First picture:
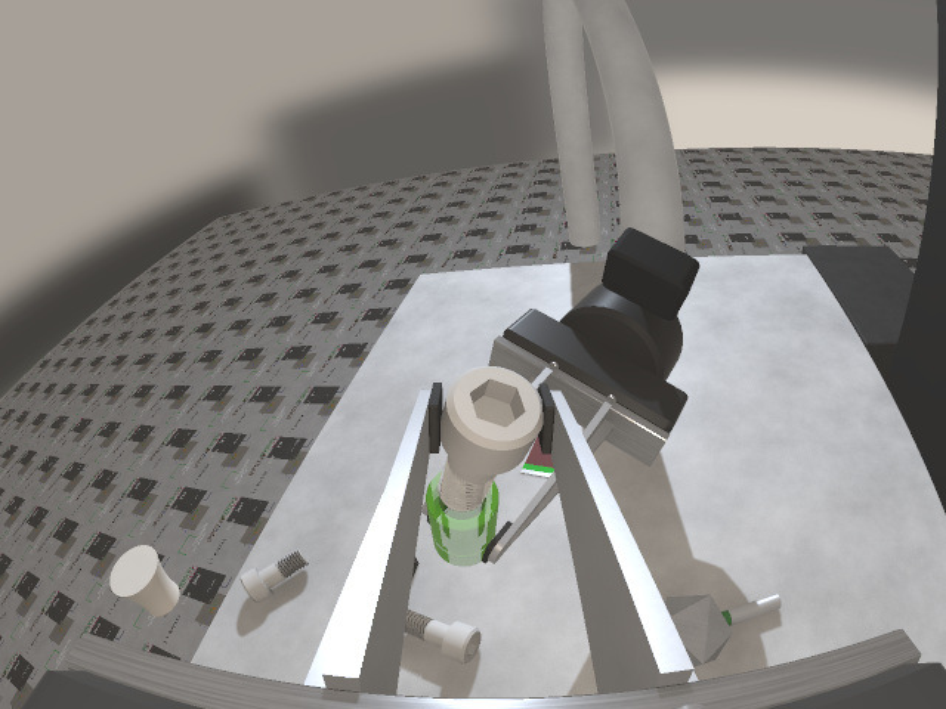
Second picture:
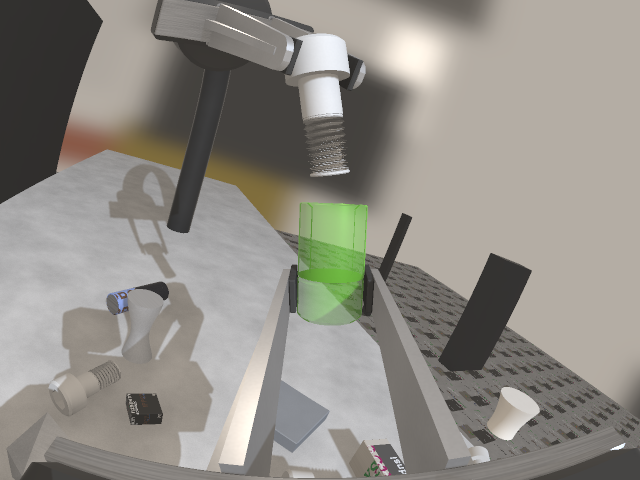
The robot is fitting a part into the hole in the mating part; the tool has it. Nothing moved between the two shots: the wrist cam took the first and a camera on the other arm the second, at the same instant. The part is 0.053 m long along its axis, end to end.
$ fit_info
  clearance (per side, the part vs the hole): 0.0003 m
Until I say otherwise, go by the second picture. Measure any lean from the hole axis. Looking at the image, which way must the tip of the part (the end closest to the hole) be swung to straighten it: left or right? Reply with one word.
left
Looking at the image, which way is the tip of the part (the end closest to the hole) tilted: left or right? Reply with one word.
right
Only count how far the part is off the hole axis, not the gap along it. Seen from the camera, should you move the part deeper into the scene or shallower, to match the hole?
Shallower
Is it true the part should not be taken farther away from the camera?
Yes
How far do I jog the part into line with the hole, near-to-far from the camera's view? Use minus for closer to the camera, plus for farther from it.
-2 mm
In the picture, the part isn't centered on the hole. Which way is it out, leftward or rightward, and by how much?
Leftward, 2 mm
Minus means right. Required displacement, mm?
-2 mm
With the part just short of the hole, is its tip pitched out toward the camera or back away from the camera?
Back away from the camera
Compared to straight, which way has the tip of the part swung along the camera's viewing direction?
Away from the camera
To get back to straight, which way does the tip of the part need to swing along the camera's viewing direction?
Toward the camera
